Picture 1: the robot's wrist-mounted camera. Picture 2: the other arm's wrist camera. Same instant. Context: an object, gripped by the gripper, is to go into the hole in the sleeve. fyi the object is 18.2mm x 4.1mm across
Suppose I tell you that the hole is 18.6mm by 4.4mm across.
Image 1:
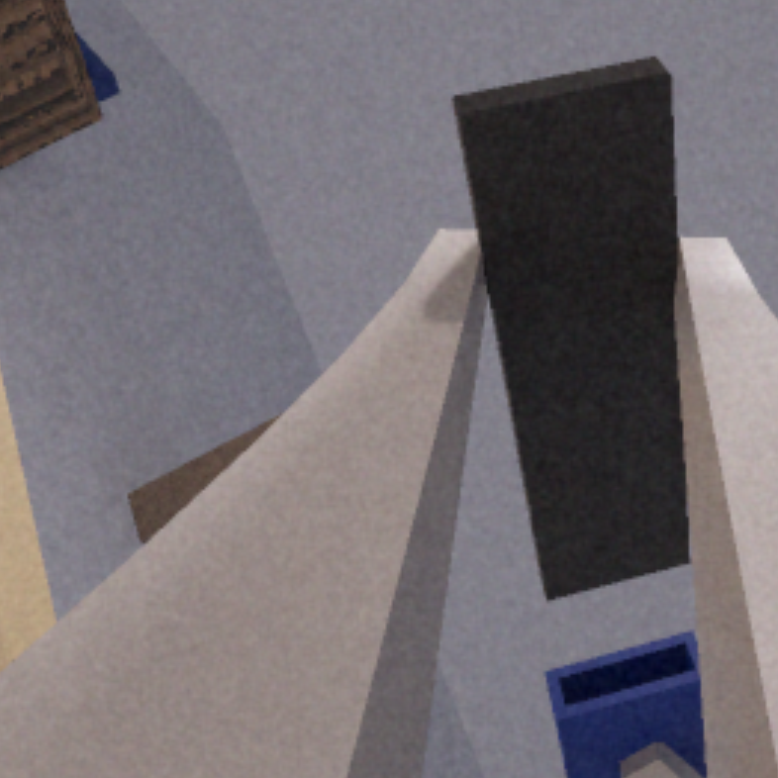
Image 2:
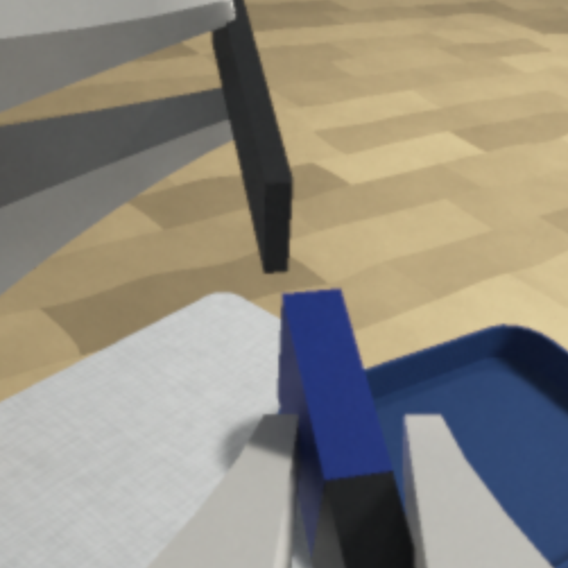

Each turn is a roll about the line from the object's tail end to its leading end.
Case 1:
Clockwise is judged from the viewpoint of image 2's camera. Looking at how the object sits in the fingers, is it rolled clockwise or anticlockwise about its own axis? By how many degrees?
Clockwise, 16°
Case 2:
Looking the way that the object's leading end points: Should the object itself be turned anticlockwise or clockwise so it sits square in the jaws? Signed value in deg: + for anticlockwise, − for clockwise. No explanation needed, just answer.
-16
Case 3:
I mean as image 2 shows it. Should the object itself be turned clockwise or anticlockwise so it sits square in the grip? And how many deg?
Anticlockwise, 16°
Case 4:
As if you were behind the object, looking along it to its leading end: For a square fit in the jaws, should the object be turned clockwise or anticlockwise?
Clockwise
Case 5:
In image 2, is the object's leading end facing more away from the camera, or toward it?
Toward
